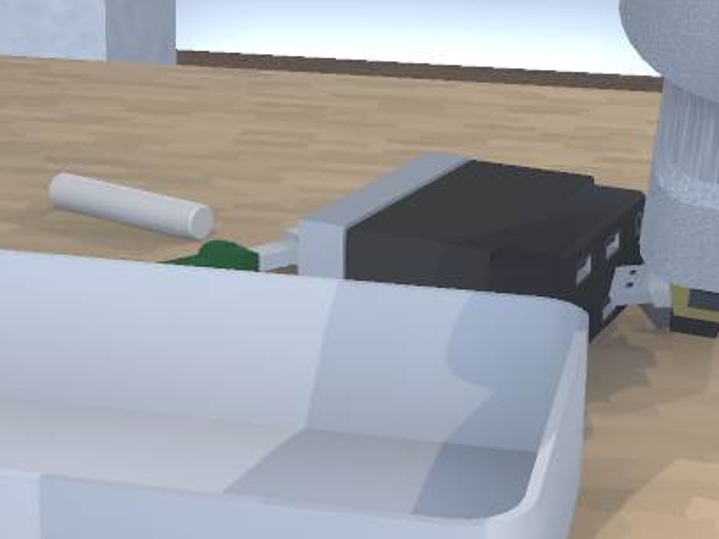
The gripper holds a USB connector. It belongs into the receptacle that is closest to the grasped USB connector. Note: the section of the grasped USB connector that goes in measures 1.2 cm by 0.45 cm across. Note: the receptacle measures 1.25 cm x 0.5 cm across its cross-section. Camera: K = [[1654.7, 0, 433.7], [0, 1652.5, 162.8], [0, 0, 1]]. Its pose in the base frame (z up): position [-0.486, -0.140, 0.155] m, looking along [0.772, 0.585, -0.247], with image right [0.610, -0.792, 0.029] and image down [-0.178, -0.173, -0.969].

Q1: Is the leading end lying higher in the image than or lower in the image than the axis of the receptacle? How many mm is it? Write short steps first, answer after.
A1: Leading end at (614, 286), receptacle at (583, 269)
Gap along the axis ≈ 11.5 mm
Pushed straight in, it lands at (576, 280)
Its miss has a component of 11.6 px toward the bottom of the picture
Scale that way ≈ 3.44 px/mm
Offset = 11.6 / 3.44 = 3.4 mm
Final answer: lower, 3.4 mm
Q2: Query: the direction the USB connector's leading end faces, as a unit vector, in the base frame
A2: [-0.26, 0.94, -0.24]
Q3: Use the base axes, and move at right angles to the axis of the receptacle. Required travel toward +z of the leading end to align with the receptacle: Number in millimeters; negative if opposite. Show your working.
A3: Move toward the bottom of the picture ≈ -3.4 mm, along [-0.31, -0.08, -0.95]
Move further from the camera ≈ 5.9 mm, along [0.92, 0.23, -0.32]
z: -3.4 × -0.95 + 5.9 × -0.32 = 1.3 mm
Final answer: +1.3
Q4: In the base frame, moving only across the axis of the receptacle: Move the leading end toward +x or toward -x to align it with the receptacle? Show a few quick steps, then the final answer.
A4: Move toward the bottom of the picture ≈ -3.4 mm, along [-0.31, -0.08, -0.95]
Move further from the camera ≈ 5.9 mm, along [0.92, 0.23, -0.32]
x: -3.4 × -0.31 + 5.9 × 0.92 = 6.5 mm
Final answer: +x
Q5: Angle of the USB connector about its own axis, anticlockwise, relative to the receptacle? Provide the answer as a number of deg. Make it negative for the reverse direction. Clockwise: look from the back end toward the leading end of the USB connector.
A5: +26
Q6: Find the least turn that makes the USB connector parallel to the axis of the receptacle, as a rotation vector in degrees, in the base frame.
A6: [13, 3, -1]
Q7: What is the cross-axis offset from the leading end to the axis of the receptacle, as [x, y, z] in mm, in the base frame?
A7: [6.5, 1.6, 1.3]
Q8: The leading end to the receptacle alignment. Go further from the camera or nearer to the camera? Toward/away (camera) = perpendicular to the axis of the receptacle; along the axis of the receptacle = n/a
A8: further
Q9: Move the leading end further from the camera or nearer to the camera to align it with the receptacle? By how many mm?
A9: further, 5.9 mm
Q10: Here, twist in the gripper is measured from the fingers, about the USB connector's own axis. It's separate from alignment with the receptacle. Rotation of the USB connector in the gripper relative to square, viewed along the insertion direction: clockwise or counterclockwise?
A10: Clockwise
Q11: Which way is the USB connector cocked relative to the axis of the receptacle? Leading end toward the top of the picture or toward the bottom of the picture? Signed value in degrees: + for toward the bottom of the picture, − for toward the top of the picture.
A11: +13
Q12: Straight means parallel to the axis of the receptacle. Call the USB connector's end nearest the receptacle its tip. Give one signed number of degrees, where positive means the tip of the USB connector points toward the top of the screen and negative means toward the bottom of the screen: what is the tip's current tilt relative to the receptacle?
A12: -13
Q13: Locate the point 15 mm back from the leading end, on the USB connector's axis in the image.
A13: (664, 281)
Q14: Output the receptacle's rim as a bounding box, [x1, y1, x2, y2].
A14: [576, 255, 591, 283]
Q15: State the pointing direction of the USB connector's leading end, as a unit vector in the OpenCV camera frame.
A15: [-0.91, 0.11, 0.41]
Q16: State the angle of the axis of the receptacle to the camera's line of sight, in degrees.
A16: 73 degrees
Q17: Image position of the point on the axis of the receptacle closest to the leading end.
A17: (621, 275)
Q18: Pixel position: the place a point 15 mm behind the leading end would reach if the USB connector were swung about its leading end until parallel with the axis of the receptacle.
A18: (665, 294)
